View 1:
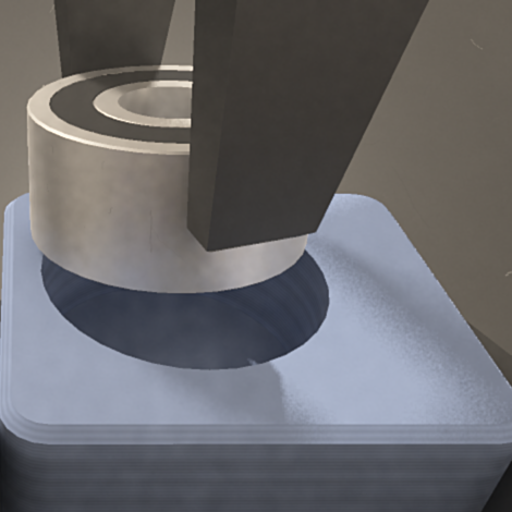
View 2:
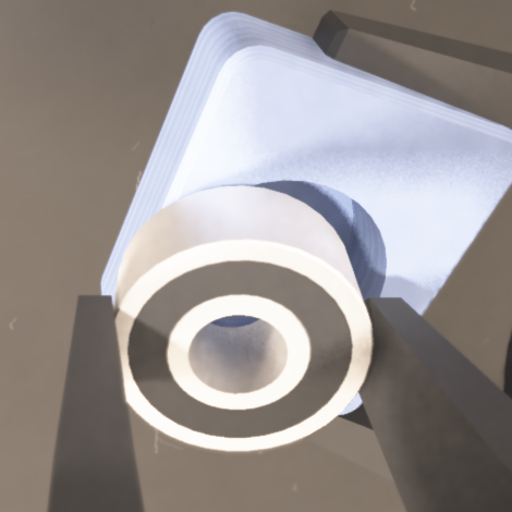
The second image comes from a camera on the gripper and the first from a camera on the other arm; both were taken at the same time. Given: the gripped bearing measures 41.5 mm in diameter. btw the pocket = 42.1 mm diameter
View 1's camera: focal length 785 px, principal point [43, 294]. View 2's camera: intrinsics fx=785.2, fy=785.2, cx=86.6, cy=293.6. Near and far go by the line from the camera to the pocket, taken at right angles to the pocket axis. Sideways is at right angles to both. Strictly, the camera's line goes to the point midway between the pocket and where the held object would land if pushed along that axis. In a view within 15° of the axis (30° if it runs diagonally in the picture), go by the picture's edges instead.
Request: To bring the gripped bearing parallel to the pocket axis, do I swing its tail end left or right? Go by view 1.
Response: Right
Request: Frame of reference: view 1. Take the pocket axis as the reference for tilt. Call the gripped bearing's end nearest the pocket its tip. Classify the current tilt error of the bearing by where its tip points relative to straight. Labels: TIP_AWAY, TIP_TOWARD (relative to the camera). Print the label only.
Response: TIP_TOWARD
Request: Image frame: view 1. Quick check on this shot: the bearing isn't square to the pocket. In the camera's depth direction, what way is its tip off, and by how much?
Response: Toward the camera, 7°
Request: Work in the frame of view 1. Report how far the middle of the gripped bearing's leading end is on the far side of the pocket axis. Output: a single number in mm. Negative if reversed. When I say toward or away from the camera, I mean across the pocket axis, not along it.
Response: 7
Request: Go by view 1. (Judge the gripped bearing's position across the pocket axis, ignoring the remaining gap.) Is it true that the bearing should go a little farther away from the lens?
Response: No
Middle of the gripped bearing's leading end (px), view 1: [165, 225]
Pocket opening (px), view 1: [182, 271]
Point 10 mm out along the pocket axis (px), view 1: [192, 214]
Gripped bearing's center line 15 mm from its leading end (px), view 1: [171, 130]
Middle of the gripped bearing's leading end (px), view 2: [232, 291]
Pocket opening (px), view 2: [271, 285]
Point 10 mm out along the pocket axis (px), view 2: [284, 315]
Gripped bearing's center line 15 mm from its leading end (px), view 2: [236, 340]
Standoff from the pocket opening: 3 mm
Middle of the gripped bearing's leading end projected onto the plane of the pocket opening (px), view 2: [229, 282]
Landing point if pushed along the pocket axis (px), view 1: [163, 242]
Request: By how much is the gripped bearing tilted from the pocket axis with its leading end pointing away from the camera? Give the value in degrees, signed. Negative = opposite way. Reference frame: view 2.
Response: 4
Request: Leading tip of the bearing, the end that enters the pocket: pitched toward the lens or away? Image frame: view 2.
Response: Away
